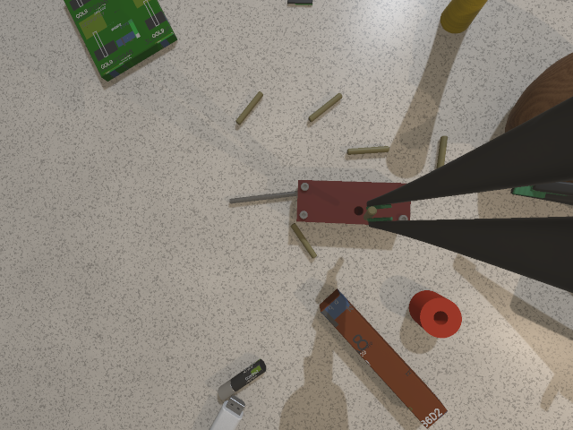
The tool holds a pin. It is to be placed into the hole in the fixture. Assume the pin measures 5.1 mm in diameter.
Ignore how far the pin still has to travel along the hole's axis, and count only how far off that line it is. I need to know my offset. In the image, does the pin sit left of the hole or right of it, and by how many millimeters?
Right of it, 2.8 mm
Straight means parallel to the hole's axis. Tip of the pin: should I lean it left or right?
Left.
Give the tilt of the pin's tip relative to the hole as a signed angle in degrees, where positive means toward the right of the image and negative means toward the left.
+10°
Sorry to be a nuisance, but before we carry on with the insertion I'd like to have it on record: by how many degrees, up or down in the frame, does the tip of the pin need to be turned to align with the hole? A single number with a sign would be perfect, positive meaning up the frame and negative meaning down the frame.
+6°
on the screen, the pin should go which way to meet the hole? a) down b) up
b
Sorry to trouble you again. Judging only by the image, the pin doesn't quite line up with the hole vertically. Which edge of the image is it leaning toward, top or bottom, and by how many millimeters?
Bottom, 5.1 mm
